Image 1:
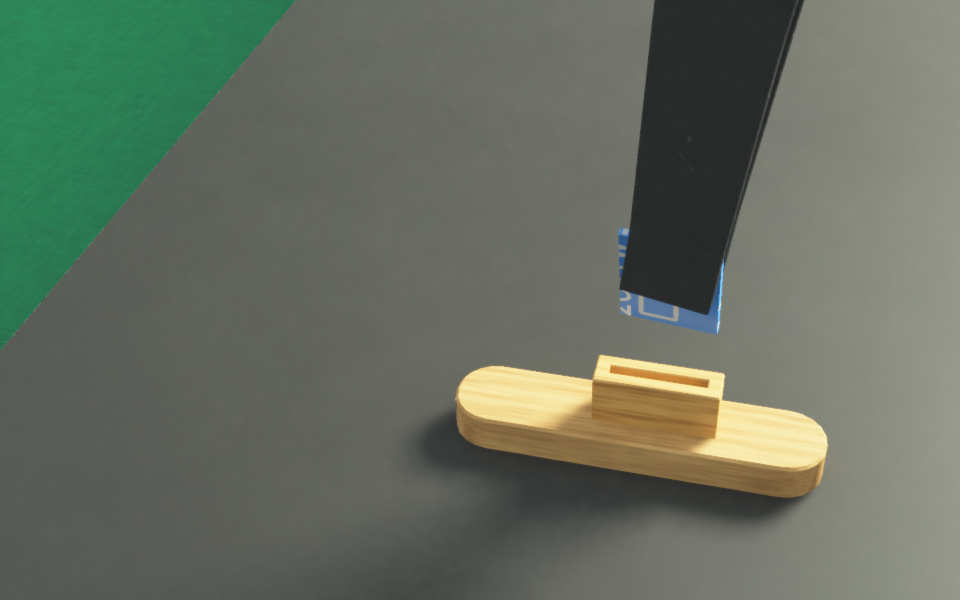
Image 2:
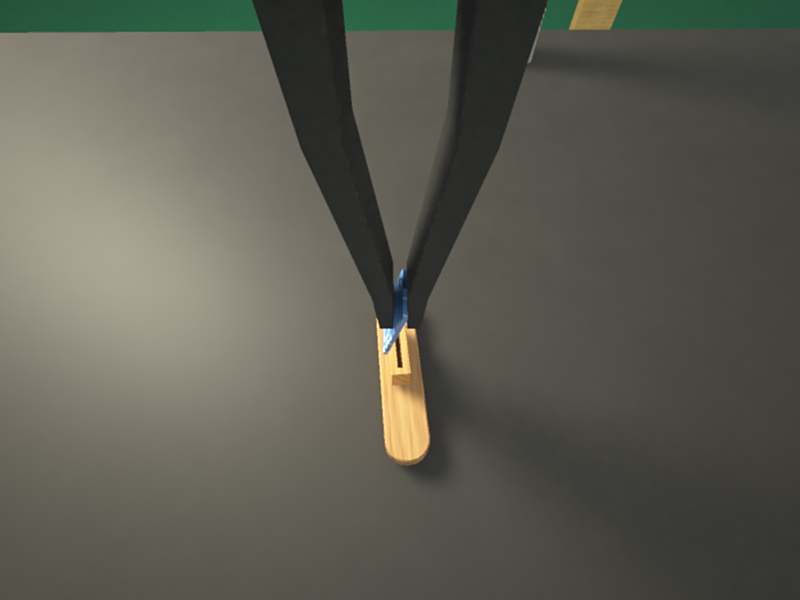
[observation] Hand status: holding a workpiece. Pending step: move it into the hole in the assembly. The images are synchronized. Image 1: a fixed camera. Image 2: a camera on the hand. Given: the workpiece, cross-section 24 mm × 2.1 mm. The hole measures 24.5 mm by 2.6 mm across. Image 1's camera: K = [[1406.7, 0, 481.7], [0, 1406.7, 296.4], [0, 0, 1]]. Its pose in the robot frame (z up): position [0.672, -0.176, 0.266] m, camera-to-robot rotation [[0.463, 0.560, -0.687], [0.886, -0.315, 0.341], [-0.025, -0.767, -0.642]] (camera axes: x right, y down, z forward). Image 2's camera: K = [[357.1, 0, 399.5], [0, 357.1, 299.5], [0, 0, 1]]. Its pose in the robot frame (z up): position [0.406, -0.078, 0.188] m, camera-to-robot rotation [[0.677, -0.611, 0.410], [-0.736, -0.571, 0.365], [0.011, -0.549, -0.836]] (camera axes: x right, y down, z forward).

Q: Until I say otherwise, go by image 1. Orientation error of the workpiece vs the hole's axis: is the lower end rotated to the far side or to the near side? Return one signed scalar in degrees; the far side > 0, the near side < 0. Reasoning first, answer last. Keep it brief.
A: If it were straight, the workpiece would be seen about 49° from end-on
It's seen about 34° from end-on
Its rear end leans 49 - 34 = 15° to the near side, so its lower end points to the far side
Final answer: 15
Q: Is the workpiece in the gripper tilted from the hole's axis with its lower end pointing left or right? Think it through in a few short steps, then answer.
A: Lower end at [669, 321]
10 mm back along its center line: [669, 297]
If it were straight, that would be at [671, 289]
The difference has a component of 1.4 px left
At about 4.23 px/mm, that's 1.4 / 4.23 = 0.3 mm
Its rear end leans asin(0.3 / 10) = 2° that way, so its lower end points right
Final answer: right
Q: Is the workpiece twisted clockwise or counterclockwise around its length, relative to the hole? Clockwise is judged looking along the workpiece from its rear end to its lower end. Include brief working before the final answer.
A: Across its lower end, its midline runs from [621, 310] to [717, 331]
Matched to the hole, that would run from [620, 314] to [718, 327]
So it's rolled about 5° clockwise
Final answer: clockwise
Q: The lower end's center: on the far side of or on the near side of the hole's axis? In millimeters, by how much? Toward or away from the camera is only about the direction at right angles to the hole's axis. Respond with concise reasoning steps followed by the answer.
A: Image 1: lower end at [669, 321], hole at [658, 376]
Image 2: lower end at [385, 331], hole at [398, 344]
Let g be the gap along the axis, d the offset away from image 1's camera, and s the offset to the right in image 1
s ≈ 1.6 mm
In image 1 it looks 13.6 mm out along the axis: 0.73 g + 0.68 d = 13.6
In image 2 it looks -6.0 mm across the axis (right is positive): -0.98 d - 0.2 s = -6.0
Solving: g = 13.2 mm, d = 5.8 mm
Final answer: far side, 5.8 mm
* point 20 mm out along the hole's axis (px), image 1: [663, 314]
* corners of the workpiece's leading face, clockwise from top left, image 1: [622, 307], [718, 328], [716, 335], [620, 313]
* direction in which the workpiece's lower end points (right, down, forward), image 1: [0.10, 0.58, 0.81]
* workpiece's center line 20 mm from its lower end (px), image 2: [396, 308]
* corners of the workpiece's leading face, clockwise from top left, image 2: [384, 309], [388, 309], [387, 354], [382, 354]
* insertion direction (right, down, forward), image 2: [-0.01, 0.55, 0.84]
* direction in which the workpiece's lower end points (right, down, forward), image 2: [-0.27, 0.54, 0.79]
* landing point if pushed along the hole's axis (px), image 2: [386, 343]
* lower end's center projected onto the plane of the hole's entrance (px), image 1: [666, 360]
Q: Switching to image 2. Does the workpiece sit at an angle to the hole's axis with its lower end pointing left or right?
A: left
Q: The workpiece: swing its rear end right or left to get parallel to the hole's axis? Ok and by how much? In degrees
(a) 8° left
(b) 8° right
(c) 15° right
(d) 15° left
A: d
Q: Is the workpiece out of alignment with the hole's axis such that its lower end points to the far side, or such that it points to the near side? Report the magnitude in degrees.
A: near side, 1°
